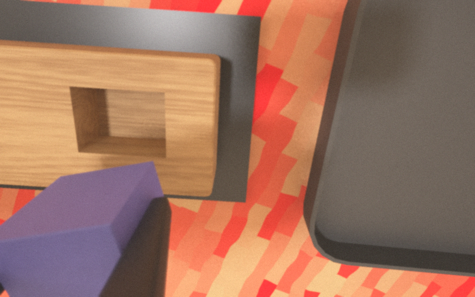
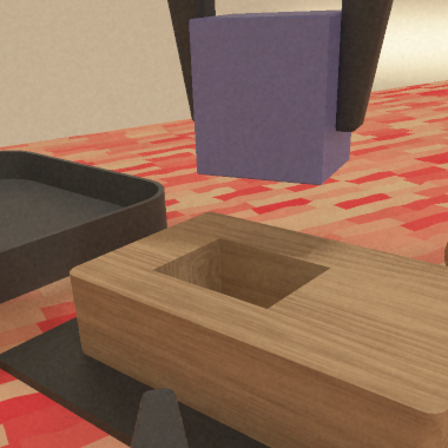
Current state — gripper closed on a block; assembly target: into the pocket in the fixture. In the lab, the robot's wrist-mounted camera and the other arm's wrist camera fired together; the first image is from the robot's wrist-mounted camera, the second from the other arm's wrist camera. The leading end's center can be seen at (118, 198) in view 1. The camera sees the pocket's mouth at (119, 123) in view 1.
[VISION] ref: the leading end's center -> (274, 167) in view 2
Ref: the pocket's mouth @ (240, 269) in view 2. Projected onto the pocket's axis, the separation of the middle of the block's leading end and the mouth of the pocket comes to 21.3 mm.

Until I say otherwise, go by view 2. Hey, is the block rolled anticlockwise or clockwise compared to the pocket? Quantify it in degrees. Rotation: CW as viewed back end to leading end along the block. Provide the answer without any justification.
Anticlockwise, 14 degrees

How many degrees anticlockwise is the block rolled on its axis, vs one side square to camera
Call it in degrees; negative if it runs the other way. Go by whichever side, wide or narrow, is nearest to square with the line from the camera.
-21

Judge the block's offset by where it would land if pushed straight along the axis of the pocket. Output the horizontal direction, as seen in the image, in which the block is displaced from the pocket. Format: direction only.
right

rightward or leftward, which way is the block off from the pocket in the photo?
rightward

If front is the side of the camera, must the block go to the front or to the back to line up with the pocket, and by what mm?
To the front, 21.8 mm.
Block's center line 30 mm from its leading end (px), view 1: (79, 252)
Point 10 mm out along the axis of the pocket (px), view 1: (110, 131)
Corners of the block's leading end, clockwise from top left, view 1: (62, 176), (152, 161), (170, 219), (86, 232)
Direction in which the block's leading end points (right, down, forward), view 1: [0.01, -0.36, 0.93]
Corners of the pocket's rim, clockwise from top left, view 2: (152, 270), (219, 238), (331, 267), (267, 309)
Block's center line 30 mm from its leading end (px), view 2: (275, 52)
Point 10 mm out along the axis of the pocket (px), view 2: (239, 233)
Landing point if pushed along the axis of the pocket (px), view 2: (273, 238)
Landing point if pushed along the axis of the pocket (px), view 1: (136, 174)
